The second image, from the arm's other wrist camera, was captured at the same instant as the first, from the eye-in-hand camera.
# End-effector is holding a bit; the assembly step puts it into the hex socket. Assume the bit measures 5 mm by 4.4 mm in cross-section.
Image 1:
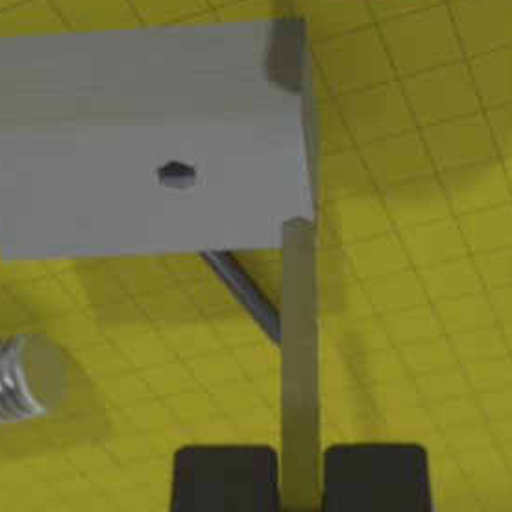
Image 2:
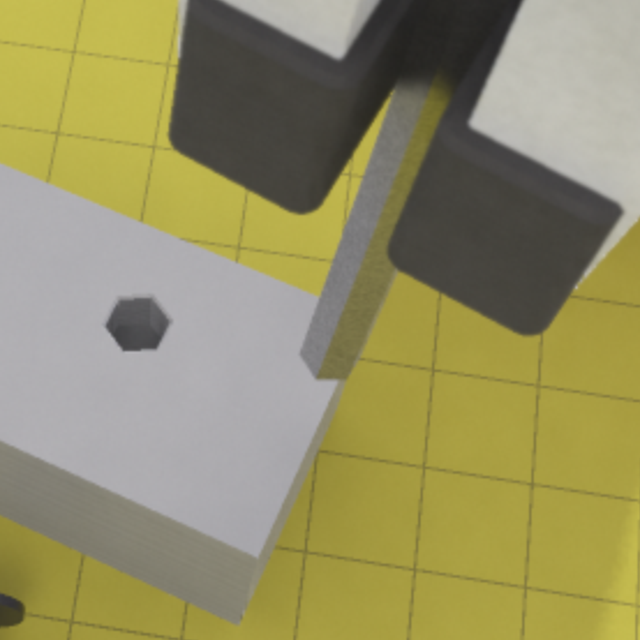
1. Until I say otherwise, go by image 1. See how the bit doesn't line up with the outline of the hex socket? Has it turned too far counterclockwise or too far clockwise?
clockwise

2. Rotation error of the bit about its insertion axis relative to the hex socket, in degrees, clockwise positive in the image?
+5

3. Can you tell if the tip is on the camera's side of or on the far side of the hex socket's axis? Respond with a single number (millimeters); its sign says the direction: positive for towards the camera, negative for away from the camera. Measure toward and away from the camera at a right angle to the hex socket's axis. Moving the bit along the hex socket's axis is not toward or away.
3.2

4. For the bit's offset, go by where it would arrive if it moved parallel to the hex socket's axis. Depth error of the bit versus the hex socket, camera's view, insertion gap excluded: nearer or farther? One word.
nearer

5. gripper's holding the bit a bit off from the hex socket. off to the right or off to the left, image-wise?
to the right

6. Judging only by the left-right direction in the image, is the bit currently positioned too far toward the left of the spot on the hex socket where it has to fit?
No

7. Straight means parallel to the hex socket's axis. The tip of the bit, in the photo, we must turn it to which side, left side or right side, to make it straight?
right

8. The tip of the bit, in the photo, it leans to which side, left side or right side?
left
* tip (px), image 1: (298, 227)
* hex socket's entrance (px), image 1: (177, 177)
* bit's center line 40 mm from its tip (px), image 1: (301, 497)
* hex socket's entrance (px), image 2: (137, 323)
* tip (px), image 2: (329, 356)
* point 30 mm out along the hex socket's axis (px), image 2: (147, 154)
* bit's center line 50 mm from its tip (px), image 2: (465, 15)
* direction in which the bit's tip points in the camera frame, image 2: [-0.01, 0.42, 0.91]
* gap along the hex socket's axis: 10.4 mm
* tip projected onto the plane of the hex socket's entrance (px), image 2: (315, 403)
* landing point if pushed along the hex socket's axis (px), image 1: (300, 172)

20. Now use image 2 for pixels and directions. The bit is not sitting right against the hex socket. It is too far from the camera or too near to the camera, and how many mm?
Too near to the camera, by 4.7 mm.

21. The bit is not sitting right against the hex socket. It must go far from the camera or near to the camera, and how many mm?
Far from the camera, by 4.7 mm.
